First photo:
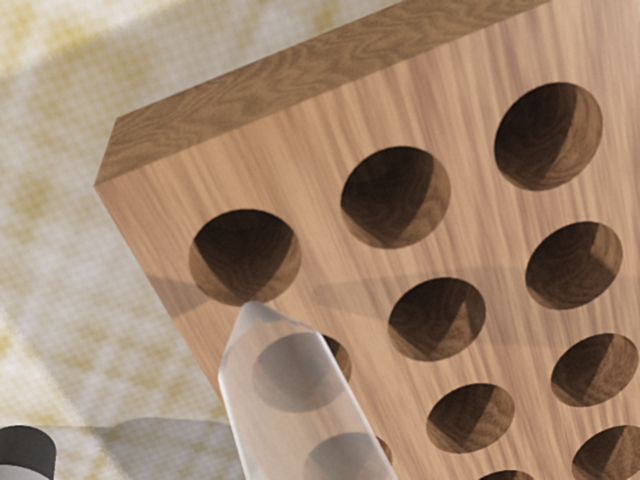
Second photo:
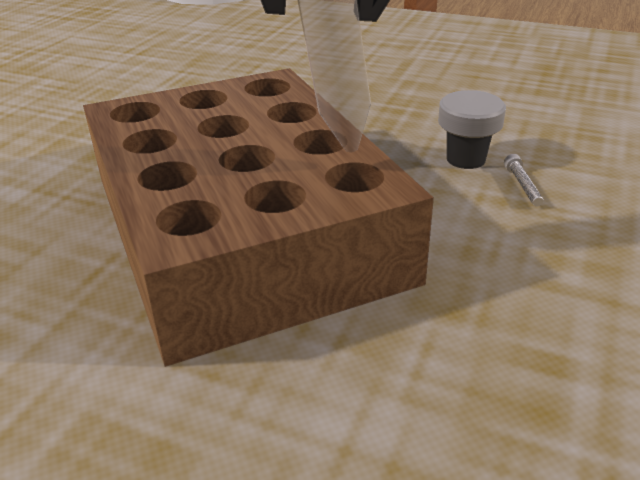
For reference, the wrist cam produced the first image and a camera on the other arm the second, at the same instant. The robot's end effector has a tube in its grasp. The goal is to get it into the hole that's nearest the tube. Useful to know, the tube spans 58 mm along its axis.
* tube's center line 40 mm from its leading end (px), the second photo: (328, 7)
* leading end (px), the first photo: (252, 311)
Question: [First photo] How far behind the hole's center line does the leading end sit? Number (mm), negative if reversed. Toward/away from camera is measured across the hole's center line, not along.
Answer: 5.3
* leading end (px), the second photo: (351, 149)
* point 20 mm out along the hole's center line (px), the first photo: (255, 339)
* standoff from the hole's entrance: 6.0 mm
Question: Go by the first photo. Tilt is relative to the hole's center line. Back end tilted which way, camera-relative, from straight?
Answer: Away from the camera.
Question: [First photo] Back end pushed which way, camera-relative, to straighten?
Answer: Toward the camera.
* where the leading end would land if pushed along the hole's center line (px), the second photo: (351, 167)
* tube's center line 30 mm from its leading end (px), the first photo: (313, 464)
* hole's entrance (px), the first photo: (245, 259)
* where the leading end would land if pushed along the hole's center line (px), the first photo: (249, 289)
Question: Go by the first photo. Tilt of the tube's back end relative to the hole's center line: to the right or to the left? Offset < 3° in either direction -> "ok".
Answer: right
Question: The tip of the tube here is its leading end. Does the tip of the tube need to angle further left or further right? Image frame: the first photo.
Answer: Further right
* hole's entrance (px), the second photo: (354, 176)
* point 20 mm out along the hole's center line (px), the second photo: (355, 111)
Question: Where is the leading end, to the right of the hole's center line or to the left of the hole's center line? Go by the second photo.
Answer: left
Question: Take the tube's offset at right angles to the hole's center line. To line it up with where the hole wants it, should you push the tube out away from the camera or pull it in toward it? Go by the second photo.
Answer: Pull in
